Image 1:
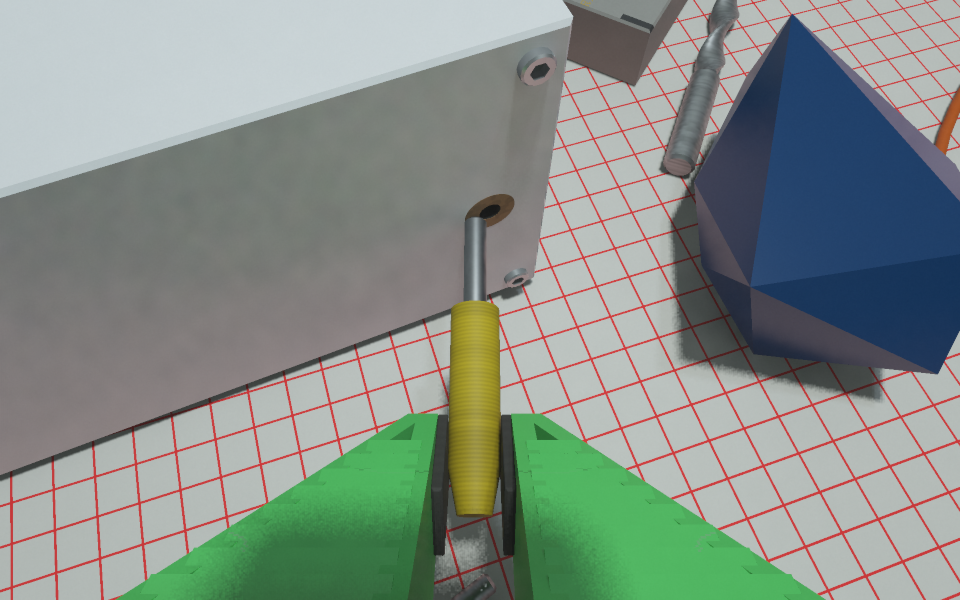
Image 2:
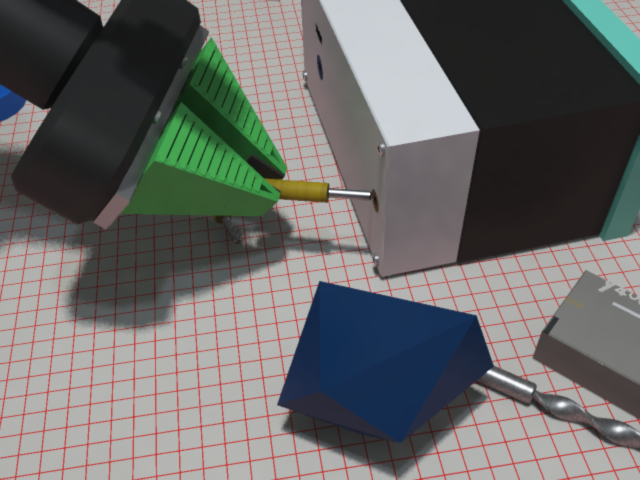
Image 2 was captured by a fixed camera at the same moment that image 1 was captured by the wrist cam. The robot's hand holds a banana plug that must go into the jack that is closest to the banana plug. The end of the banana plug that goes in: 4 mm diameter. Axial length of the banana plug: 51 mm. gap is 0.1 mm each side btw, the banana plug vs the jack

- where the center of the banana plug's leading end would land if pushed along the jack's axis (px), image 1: (474, 217)
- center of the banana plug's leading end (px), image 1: (475, 220)
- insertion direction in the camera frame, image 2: [0.97, -0.19, 0.12]

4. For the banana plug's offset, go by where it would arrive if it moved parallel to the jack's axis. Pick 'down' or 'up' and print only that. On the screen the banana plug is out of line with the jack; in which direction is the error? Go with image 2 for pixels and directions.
up

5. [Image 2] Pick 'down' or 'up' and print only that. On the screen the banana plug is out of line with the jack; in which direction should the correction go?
down
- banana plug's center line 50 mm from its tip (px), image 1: (474, 505)
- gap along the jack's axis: 1 mm
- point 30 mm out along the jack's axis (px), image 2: (303, 214)
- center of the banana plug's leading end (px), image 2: (371, 195)

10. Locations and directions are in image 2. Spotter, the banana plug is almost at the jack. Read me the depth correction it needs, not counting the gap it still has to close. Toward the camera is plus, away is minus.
+2 mm
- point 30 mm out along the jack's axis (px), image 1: (560, 352)
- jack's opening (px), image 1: (489, 211)

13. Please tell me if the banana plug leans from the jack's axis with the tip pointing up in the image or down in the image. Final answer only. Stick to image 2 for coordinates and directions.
down

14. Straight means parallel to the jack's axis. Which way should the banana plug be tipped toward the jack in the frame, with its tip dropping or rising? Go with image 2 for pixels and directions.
rising

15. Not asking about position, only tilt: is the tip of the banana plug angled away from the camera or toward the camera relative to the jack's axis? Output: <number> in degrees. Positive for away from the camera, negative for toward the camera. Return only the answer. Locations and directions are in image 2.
-17

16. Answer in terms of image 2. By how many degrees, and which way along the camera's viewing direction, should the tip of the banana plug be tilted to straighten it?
17° away from the camera
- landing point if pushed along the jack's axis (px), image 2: (373, 195)
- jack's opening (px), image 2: (375, 200)
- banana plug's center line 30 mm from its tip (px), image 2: (299, 190)
